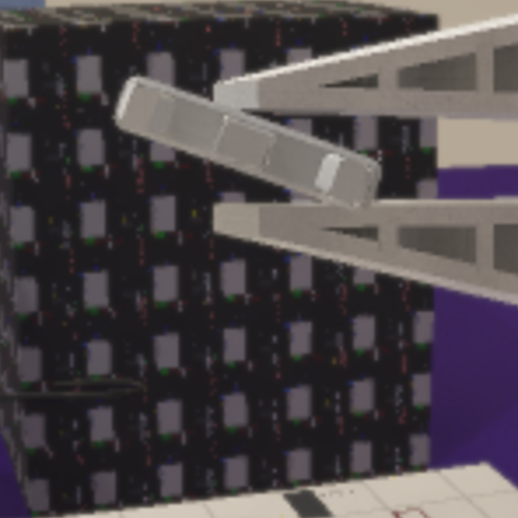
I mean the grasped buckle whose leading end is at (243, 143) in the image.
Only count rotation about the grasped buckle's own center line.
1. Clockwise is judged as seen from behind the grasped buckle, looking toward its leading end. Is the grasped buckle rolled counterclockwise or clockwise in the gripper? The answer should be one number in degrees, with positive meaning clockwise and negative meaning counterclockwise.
-20
